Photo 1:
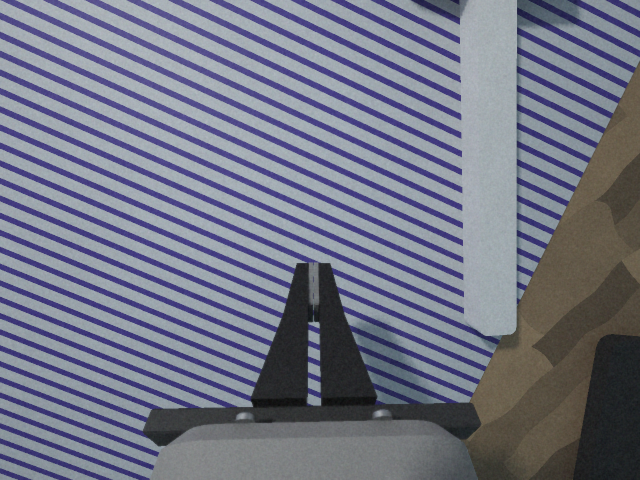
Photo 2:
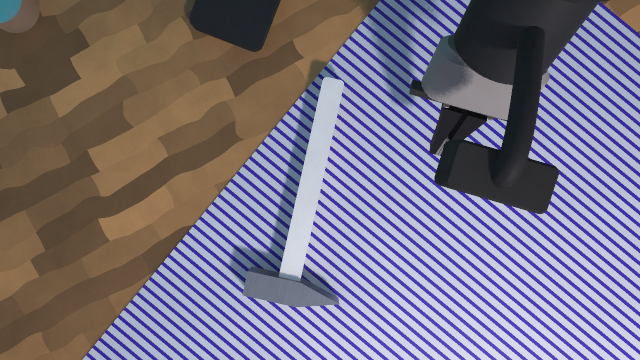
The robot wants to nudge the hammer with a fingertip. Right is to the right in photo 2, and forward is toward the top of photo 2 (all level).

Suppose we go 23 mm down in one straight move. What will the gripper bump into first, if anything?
Nothing
